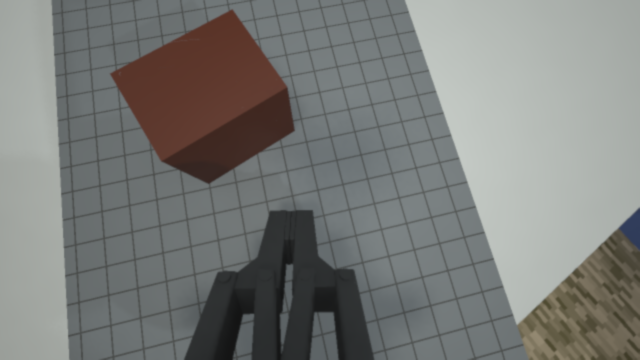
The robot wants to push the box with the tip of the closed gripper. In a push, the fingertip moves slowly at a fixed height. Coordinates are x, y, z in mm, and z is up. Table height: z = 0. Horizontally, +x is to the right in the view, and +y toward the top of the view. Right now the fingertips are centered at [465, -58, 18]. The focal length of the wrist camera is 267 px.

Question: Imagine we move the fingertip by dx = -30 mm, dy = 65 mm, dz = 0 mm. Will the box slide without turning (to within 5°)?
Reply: No

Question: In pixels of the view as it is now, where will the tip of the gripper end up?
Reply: [240, 104]

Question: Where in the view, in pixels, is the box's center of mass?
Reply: [219, 107]

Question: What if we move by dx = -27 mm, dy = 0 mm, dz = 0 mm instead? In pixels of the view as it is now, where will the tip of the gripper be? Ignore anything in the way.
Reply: [239, 223]

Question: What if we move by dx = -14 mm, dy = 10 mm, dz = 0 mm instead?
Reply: [266, 204]

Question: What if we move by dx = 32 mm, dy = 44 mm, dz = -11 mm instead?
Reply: [349, 148]

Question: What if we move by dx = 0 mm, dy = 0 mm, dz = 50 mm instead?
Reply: [281, 218]

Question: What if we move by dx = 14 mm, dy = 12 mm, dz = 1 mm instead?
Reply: [320, 201]
